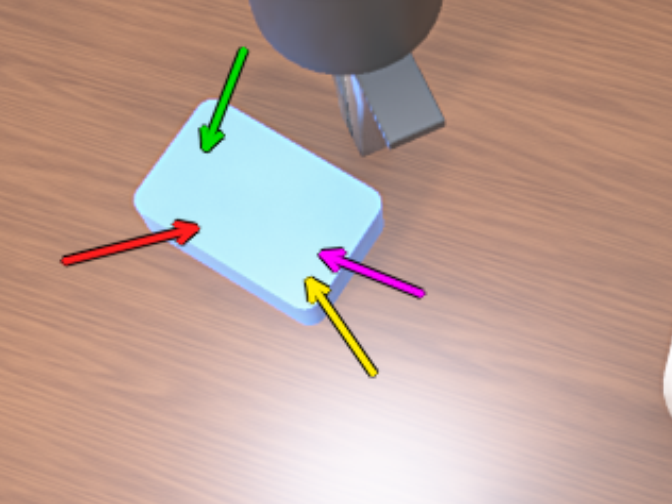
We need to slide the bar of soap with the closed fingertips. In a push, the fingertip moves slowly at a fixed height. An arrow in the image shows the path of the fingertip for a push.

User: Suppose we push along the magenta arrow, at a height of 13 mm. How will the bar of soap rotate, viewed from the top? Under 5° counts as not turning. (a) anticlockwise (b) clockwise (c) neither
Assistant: c
